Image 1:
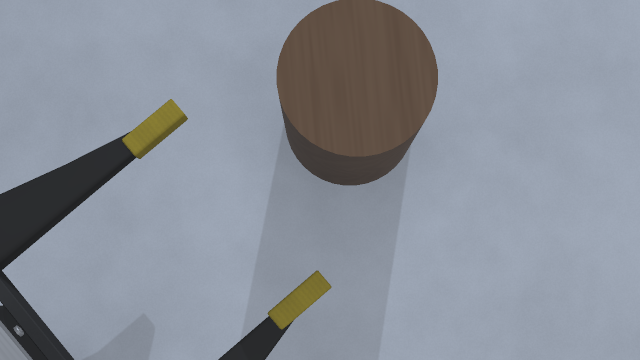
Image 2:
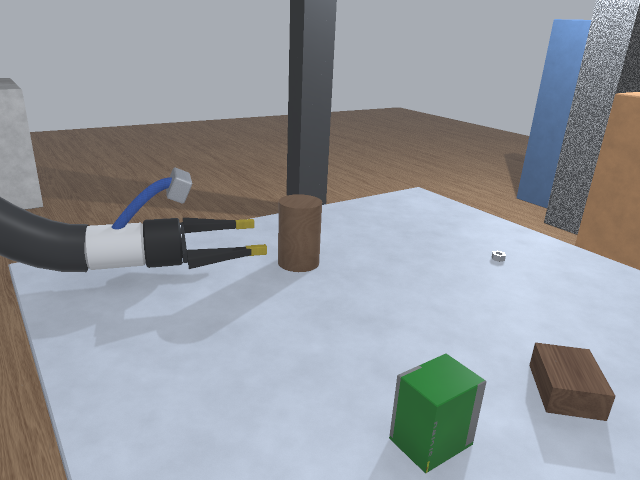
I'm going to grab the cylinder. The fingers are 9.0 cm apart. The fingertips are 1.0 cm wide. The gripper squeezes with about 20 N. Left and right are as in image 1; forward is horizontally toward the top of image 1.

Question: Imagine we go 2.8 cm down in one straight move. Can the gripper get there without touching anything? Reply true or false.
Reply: false
